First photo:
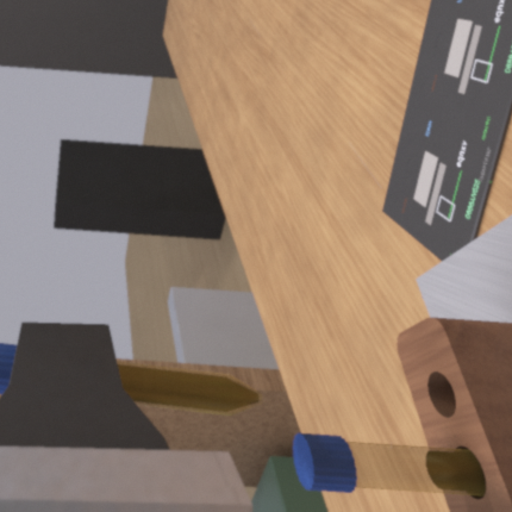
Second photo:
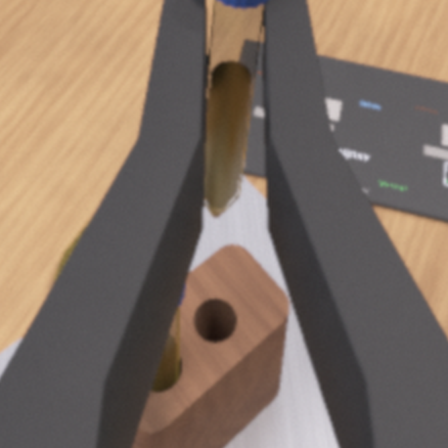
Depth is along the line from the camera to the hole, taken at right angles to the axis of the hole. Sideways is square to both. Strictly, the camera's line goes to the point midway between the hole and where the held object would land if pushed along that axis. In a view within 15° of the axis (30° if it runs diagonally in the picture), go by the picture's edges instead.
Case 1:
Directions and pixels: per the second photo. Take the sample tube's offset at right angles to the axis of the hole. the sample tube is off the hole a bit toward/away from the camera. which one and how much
toward, 5 mm

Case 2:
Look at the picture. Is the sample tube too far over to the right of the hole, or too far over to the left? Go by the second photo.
left

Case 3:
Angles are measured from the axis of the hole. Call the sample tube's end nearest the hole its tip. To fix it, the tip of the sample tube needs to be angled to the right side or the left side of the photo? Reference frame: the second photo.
It needs to be angled to the right side.

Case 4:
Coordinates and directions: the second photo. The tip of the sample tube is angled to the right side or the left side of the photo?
It is angled to the left side.

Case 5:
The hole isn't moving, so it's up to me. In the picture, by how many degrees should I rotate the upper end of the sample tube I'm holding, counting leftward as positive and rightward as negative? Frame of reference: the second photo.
2°
